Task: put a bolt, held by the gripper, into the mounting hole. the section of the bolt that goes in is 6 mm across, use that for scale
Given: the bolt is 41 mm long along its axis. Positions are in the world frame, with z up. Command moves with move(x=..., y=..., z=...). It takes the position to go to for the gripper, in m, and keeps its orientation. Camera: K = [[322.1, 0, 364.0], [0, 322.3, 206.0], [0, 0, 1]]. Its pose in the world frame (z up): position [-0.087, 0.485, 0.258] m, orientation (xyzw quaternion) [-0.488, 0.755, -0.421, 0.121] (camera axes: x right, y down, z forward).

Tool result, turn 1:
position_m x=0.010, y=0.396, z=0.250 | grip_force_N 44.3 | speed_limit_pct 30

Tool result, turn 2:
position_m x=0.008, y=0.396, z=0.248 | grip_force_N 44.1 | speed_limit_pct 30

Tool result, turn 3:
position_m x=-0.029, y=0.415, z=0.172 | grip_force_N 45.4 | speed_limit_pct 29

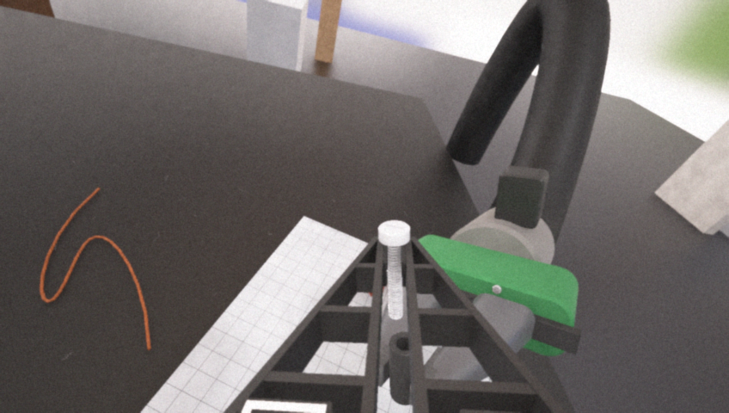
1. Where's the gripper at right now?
x=-0.029, y=0.415, z=0.172

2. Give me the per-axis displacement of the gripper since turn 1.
x=-0.039, y=0.019, z=-0.078

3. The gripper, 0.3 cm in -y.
move(x=-0.029, y=0.412, z=0.172)
